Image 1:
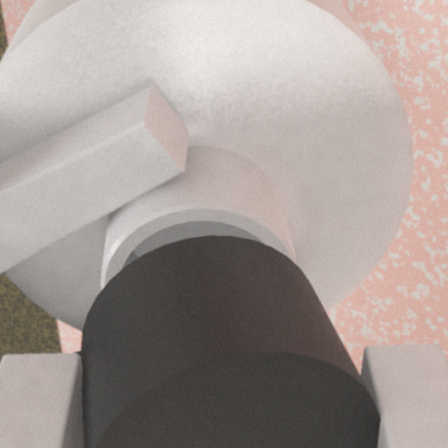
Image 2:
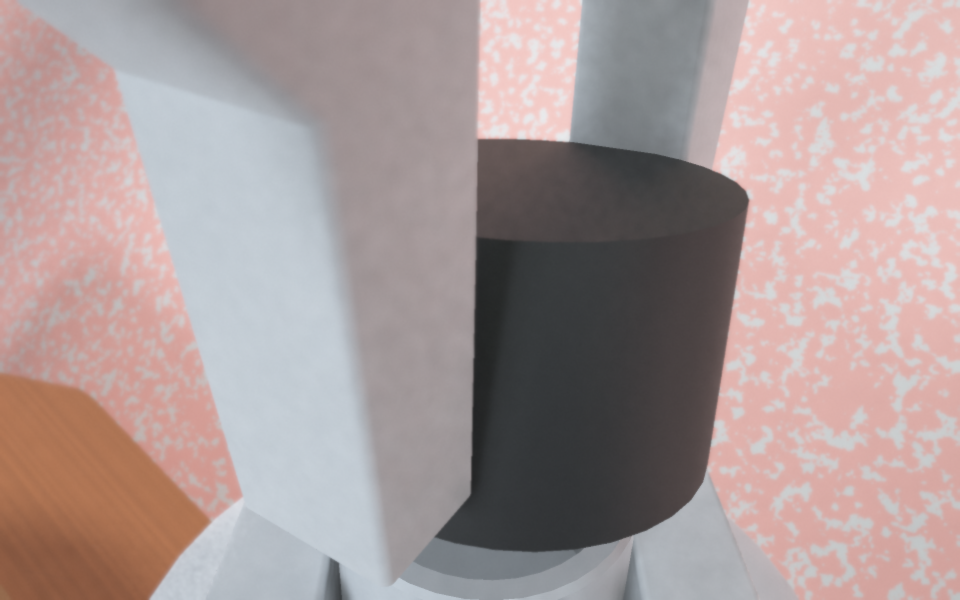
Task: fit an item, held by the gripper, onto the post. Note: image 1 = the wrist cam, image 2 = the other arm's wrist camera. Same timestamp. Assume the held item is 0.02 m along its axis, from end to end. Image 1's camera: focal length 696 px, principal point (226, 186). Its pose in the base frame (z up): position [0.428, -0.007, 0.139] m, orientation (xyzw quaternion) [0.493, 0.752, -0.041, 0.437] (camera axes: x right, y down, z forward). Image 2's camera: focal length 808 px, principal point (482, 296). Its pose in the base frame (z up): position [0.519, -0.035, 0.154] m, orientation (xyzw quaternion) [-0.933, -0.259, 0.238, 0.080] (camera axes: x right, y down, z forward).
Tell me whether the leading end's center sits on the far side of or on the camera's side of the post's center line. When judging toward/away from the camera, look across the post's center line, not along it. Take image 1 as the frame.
far side
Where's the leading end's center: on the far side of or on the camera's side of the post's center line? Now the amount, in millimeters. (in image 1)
far side, 2.5 mm
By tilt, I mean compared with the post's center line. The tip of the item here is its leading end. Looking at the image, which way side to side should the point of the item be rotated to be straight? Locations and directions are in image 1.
Right
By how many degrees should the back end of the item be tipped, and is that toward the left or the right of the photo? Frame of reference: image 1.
7.9°, toward the left.
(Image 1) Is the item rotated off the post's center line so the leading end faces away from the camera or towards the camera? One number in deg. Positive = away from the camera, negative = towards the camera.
4.5
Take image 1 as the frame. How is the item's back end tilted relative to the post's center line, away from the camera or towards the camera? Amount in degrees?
towards, 4.5°
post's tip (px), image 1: (200, 287)
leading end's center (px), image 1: (203, 337)
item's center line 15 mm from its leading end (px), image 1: (228, 430)
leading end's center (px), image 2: (515, 431)
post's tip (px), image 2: (486, 479)
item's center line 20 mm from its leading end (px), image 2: (528, 180)
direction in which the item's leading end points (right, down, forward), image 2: [-0.03, 0.93, 0.37]
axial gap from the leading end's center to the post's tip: 6.4 mm
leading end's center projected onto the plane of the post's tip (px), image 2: (511, 491)
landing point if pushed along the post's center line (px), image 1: (201, 302)
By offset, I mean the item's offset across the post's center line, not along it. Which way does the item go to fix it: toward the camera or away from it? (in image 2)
Away from the camera, 1.2 mm.
